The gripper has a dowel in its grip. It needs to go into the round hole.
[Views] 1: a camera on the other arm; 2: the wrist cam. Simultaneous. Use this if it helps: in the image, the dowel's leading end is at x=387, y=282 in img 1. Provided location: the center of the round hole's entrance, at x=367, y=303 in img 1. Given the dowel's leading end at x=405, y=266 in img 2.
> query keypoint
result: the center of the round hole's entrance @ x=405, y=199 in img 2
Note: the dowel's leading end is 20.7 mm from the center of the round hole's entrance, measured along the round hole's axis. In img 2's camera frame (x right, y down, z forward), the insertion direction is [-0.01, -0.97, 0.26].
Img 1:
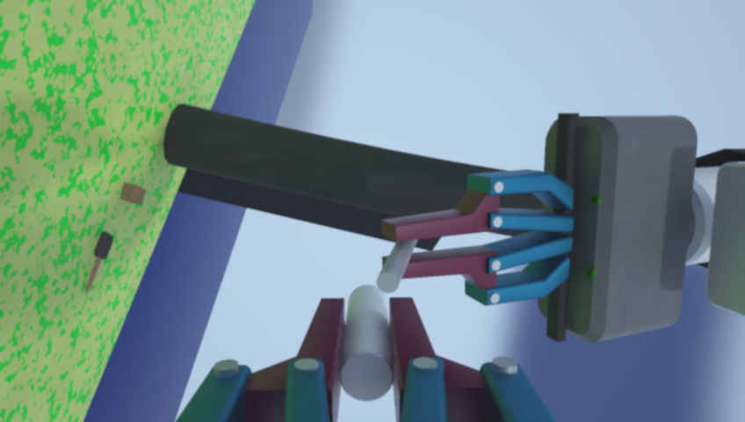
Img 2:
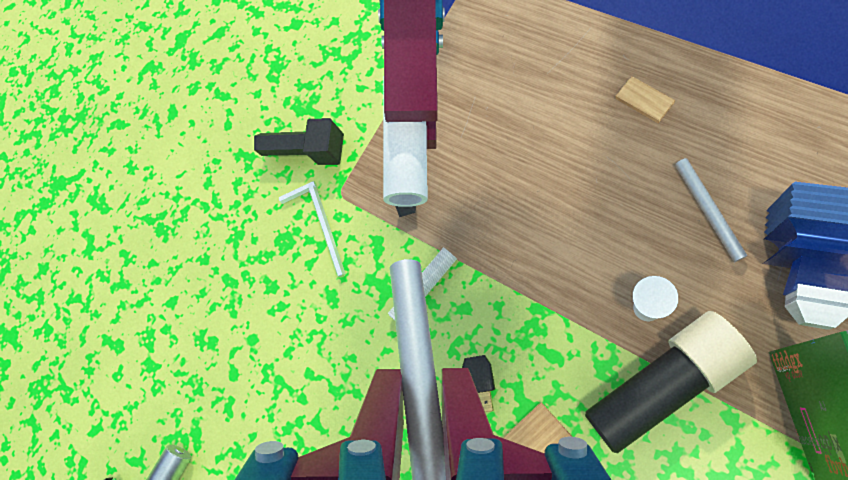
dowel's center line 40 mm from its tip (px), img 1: x=405, y=244
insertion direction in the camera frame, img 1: [0.01, 0.17, -0.98]
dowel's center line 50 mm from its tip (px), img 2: x=429, y=470
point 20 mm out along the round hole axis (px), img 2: x=405, y=269
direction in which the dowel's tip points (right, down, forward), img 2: [-0.12, -0.88, 0.47]
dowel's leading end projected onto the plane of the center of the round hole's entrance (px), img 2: x=404, y=191
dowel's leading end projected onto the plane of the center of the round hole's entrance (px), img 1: x=389, y=302

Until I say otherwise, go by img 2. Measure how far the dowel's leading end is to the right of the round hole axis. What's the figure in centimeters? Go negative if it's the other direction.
-0.02

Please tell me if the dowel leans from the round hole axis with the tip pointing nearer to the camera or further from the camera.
further

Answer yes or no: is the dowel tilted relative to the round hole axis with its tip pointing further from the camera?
yes

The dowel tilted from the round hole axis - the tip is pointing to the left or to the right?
left

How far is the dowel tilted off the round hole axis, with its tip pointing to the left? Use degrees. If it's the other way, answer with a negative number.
5.9

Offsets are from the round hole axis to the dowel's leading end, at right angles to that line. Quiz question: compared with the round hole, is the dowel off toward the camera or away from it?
Toward it

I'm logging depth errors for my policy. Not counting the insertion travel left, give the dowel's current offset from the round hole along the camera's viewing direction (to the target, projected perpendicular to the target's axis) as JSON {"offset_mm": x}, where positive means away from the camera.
{"offset_mm": -7.1}

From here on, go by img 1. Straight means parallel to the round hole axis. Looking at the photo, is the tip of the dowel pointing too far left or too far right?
It's pointing too far left.

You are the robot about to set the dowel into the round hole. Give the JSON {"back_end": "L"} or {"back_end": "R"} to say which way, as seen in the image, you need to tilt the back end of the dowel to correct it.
{"back_end": "L"}
